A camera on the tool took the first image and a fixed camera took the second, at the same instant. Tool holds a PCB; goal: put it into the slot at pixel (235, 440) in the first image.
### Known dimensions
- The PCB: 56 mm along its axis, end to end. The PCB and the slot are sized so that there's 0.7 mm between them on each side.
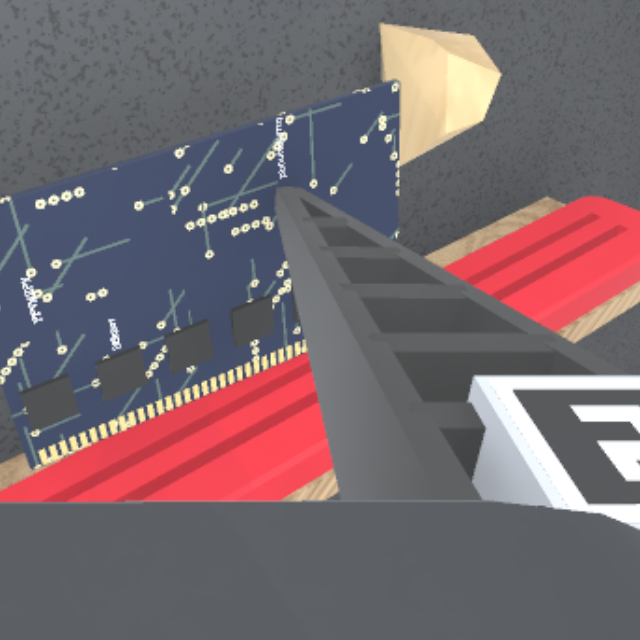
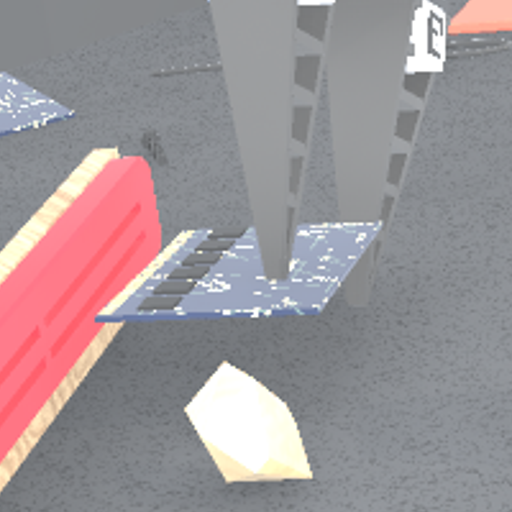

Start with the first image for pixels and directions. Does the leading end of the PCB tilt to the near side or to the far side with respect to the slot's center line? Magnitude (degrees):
near side, 1 degree
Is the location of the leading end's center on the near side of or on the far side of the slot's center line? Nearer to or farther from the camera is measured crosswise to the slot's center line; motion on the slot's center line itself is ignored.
far side
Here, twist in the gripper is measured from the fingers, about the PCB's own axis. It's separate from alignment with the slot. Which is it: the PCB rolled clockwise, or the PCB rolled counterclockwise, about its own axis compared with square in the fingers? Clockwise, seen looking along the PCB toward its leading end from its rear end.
counterclockwise
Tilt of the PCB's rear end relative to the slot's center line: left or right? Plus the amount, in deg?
left, 1 degree
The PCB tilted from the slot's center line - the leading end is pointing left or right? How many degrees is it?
right, 1 degree
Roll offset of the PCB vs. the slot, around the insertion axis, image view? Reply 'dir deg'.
cw 6
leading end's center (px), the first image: (228, 383)
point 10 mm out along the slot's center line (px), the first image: (232, 406)
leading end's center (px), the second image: (141, 273)
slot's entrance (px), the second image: (95, 260)
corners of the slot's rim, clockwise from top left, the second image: (138, 201), (140, 211), (47, 327), (44, 316)
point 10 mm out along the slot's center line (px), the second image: (131, 258)
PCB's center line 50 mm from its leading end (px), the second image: (330, 265)
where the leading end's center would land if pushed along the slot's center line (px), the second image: (96, 276)
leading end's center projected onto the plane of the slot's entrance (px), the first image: (232, 425)
